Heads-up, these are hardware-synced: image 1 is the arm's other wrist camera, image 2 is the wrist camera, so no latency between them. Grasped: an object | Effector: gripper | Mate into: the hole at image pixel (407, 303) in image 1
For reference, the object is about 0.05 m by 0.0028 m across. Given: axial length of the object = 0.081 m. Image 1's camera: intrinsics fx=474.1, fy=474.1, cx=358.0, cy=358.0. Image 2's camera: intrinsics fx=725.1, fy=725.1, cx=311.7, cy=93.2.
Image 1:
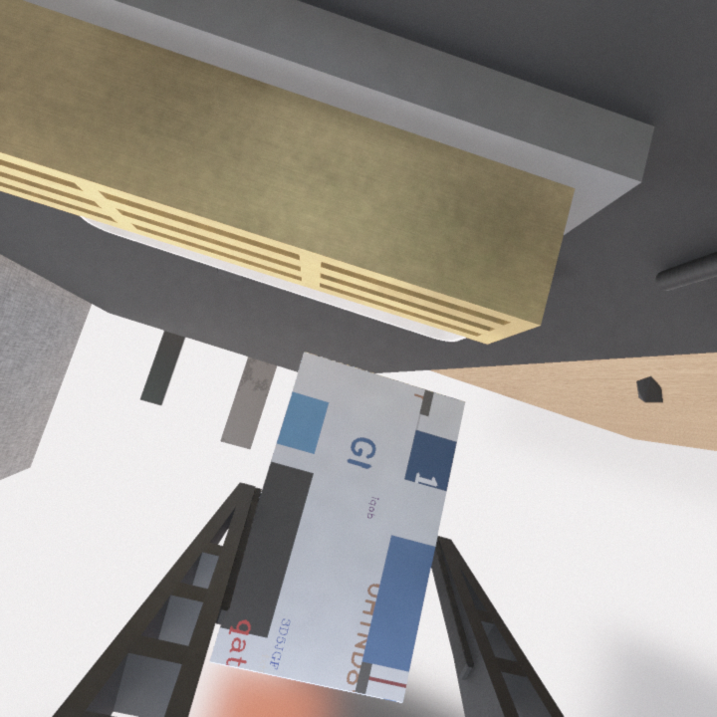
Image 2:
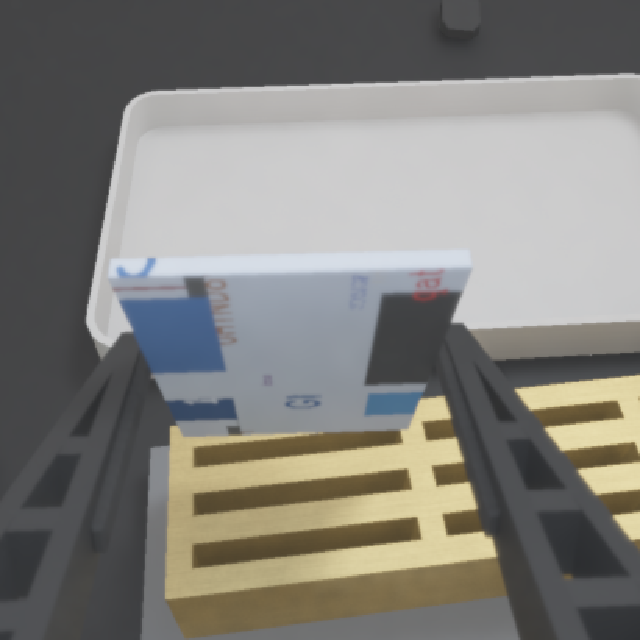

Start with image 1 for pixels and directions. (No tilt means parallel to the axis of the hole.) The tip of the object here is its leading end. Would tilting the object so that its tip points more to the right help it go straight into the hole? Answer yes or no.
yes
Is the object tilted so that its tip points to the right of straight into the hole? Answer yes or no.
no
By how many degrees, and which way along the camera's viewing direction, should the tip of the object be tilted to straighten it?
8° toward the camera
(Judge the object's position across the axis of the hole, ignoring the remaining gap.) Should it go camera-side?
Yes.
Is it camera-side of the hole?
No.
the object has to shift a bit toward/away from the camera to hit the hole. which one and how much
toward, 6.2 mm
